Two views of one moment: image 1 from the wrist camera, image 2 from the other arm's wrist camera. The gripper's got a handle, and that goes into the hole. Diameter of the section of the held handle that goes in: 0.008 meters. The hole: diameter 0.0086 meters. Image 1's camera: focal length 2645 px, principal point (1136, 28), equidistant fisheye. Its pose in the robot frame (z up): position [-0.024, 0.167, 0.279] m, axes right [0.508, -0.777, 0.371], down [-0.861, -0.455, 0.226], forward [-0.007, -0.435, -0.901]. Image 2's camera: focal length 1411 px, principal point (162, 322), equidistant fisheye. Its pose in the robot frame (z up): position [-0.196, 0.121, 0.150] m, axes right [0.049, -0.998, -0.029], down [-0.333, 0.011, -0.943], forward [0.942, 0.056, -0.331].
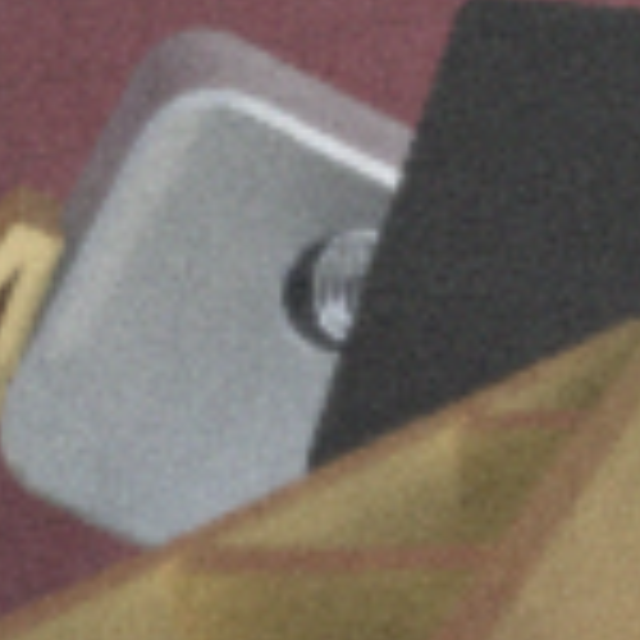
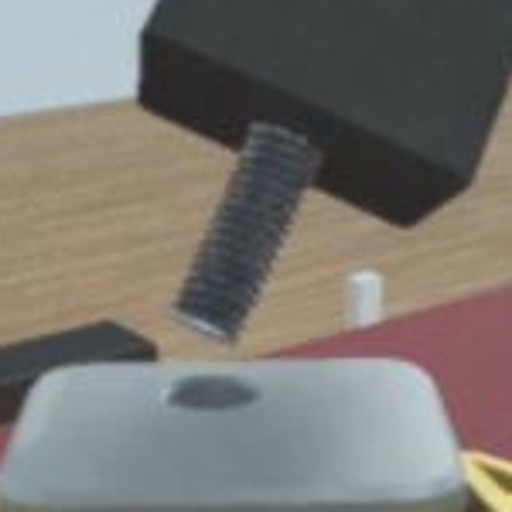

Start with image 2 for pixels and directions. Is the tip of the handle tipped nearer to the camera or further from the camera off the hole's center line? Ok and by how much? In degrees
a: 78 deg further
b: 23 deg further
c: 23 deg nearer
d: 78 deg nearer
c
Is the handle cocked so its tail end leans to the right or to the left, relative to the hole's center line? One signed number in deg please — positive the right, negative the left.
26
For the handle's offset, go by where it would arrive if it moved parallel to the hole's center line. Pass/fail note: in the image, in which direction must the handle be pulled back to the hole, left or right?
Right
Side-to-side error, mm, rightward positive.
-0.8 mm
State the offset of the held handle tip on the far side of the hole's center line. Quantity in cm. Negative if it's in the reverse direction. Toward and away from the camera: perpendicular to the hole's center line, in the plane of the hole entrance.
0.24
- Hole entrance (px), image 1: (342, 297)
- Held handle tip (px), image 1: (353, 285)
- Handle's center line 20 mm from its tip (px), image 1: (550, 318)
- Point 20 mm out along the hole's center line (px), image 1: (372, 387)
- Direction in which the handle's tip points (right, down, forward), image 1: [-0.83, -0.04, 0.56]
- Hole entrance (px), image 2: (211, 391)
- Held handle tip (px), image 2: (201, 331)
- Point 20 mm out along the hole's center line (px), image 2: (205, 188)
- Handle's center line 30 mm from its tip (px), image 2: (325, 59)
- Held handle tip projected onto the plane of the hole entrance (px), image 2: (202, 383)
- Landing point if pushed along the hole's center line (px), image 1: (346, 264)
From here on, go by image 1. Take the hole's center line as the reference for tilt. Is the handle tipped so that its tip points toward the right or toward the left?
Its tip points toward the left.
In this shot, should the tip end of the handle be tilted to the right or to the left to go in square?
It should be tilted to the right.
